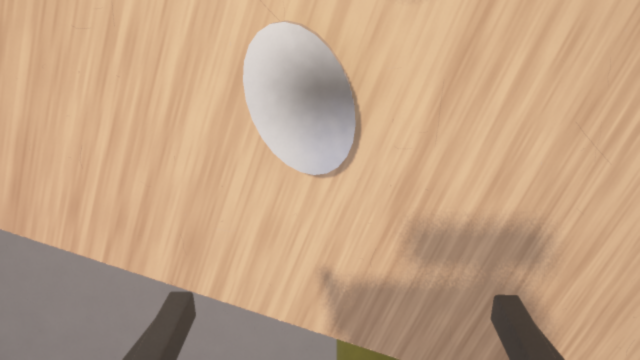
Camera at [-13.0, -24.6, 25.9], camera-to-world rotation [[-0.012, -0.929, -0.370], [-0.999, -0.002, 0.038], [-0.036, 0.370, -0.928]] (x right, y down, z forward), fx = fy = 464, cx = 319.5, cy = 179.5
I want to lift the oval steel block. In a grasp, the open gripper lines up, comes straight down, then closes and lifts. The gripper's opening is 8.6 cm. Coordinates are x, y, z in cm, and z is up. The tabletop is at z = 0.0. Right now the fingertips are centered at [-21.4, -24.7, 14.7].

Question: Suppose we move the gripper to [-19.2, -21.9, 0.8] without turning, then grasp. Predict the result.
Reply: It's held firmly, and lifts cleanly.

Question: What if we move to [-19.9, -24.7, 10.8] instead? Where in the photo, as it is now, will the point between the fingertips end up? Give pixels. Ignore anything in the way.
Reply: [340, 201]

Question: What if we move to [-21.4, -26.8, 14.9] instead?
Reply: [415, 310]

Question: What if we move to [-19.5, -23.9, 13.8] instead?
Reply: [313, 231]

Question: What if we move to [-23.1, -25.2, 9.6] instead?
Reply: [352, 261]

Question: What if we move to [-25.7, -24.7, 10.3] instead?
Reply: [340, 323]

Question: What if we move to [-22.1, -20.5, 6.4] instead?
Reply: [249, 206]

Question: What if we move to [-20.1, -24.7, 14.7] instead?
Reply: [341, 267]
